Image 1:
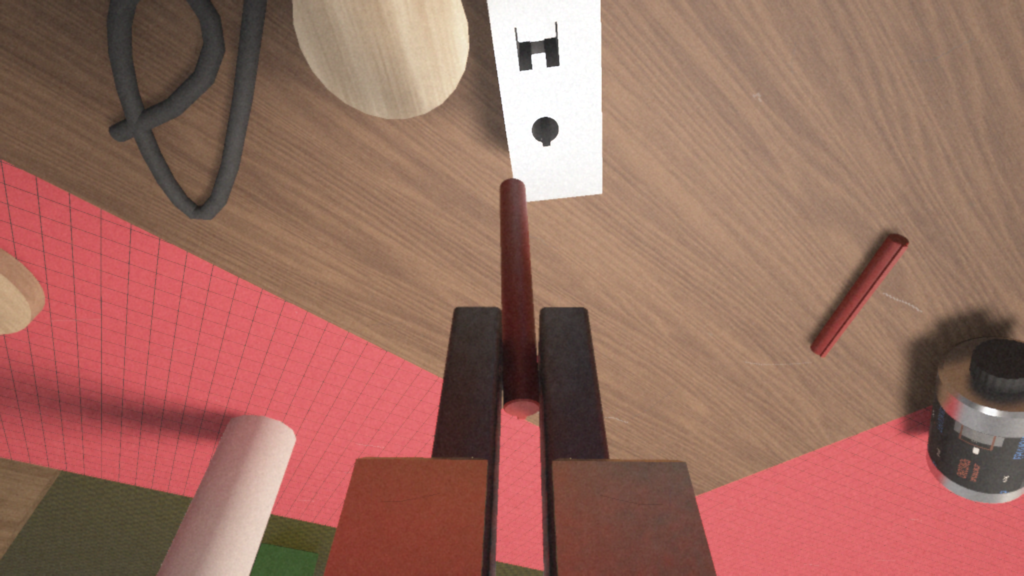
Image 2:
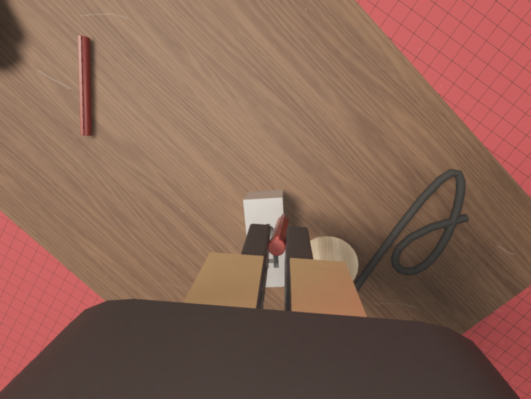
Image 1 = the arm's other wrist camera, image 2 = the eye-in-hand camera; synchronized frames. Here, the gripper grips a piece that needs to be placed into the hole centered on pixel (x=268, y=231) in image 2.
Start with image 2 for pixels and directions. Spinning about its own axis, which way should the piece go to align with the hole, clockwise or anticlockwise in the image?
It should go anticlockwise.

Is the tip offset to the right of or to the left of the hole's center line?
right

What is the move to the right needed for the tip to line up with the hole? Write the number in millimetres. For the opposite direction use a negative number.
-9.1

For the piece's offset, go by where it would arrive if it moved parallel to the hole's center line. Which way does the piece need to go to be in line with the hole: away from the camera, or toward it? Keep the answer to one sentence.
It needs to go away from the camera.

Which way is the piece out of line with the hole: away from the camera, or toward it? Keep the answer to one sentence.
It is out of line toward the camera.

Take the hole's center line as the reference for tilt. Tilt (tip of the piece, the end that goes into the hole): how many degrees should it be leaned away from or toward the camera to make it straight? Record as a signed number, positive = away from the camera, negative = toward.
-7°

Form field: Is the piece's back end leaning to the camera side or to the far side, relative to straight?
The back end leans 7° to the camera side.

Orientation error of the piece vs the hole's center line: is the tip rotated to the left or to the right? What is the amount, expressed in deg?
right, 2°

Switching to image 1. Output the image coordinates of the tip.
[512, 187]

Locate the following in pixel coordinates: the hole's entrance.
[545, 129]

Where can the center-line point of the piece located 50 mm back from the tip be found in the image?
[518, 325]

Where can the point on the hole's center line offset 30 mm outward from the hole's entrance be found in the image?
[549, 183]

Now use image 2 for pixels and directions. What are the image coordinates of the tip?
[282, 221]

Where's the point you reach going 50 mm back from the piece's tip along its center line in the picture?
[279, 237]

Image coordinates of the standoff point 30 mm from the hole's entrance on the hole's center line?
[265, 246]

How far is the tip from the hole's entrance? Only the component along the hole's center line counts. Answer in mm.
13.0 mm

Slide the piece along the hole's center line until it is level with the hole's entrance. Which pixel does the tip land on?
[283, 216]

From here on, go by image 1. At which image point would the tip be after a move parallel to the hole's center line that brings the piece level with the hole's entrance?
[512, 165]
